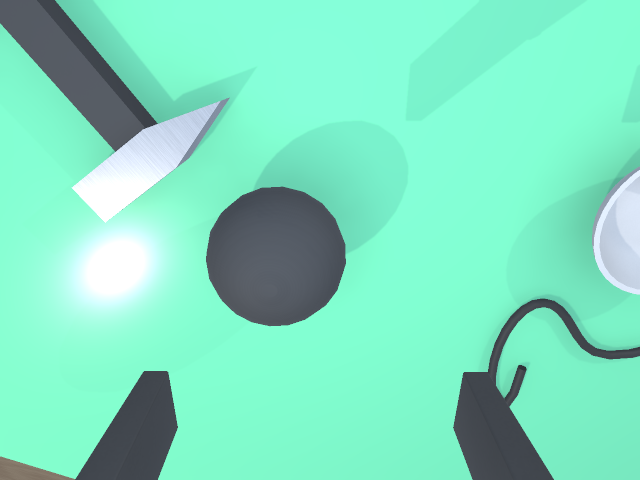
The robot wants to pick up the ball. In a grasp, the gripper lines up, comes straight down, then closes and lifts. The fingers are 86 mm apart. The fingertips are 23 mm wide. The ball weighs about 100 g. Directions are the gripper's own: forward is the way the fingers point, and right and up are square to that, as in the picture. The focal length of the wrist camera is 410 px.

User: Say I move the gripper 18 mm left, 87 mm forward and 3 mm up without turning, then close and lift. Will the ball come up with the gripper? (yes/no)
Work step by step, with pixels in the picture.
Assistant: Open fingertips: (192, 263) and (367, 264)
Their height above the table: 38 mm
Way in: clear.
The fingers overlap it by 30 mm from their tips.
Width at the pads: 67 mm
Once gripped, the pads press on it about 10° from head-on.
Weight: about 100 g
Center of mass: (277, 255), 2 mm horizontally from the middle of where it's gripped
The pads can hold that.
Answer: yes

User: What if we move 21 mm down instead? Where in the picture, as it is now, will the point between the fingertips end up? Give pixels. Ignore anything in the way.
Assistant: (315, 451)

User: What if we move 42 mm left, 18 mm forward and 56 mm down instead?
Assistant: (209, 474)

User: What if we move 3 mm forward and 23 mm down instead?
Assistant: (315, 448)

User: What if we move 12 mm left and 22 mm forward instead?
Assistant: (282, 354)

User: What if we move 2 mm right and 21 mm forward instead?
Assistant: (320, 356)

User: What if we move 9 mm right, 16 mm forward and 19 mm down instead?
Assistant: (342, 407)

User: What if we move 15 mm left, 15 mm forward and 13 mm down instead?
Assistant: (273, 397)

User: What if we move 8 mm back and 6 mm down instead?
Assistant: (315, 438)
